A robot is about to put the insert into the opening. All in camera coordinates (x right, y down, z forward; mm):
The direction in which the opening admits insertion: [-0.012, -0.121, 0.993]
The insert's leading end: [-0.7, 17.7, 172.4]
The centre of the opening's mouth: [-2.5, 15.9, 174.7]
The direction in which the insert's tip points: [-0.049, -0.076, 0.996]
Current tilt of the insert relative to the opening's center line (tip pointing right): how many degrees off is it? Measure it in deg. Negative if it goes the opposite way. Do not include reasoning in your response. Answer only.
-2.1
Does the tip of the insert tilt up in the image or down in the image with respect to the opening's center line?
down
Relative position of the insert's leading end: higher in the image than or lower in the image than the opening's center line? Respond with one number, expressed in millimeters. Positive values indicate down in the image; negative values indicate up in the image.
1.5
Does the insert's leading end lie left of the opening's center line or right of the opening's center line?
right
